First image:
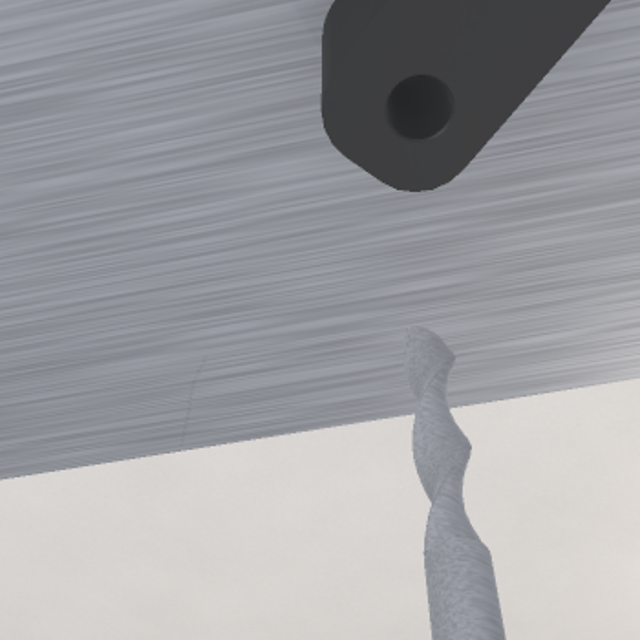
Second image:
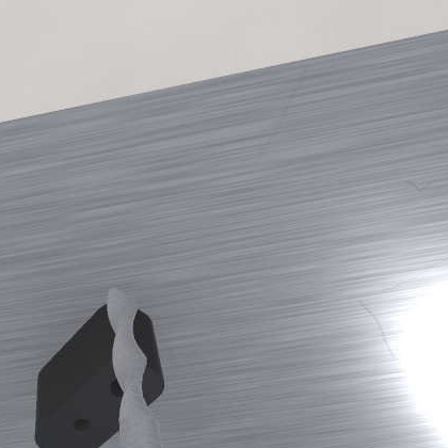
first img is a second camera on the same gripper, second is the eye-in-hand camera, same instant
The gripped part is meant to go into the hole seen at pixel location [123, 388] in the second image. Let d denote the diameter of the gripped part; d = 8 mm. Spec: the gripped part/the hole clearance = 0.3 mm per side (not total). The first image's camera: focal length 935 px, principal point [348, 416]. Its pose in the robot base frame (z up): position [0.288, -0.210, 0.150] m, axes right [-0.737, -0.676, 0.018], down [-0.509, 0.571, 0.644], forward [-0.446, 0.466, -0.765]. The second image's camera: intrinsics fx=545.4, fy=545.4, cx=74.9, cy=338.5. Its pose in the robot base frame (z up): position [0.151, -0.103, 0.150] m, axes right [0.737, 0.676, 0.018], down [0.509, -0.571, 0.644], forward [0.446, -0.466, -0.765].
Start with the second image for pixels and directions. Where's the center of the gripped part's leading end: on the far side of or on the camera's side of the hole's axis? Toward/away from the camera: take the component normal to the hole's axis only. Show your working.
The second image: leading end at [120, 297], hole at [123, 388]
The first image: leading end at [426, 340], hole at [419, 108]
Let g be the gap along the axis, d the offset away from the second image's camera, and s the offset to the right in the second image
s ≈ 2.7 mm
In the second image it looks -24.3 mm out along the axis: 0.71 g + 0.7 d - 0.01 s = -24.3
In the first image it looks 33.9 mm out along the axis: 0.38 g - 0.92 d - 0.08 s = 33.9
Solving: g = 1.7 mm, d = -36.4 mm
=> camera's side
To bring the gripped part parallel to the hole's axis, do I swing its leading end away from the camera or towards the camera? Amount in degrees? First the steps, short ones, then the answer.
If it were straight, the gripped part would be seen about 36° from end-on
It's seen about 36° from end-on
Its rear end leans 36 - 36 = 0°
=> 0 deg
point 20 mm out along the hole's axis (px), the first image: [432, 176]
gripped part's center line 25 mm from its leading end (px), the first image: [441, 447]
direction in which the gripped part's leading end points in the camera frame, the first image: [-0.02, -0.64, 0.76]
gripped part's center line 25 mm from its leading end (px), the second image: [129, 359]
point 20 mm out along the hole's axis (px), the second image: [129, 438]
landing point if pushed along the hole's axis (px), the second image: [120, 293]
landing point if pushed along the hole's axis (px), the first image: [426, 334]
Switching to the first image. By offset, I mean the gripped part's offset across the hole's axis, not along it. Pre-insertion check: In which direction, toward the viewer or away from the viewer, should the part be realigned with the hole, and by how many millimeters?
Toward the viewer, 36.2 mm
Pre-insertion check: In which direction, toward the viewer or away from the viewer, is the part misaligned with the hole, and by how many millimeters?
Away from the viewer, 36.2 mm
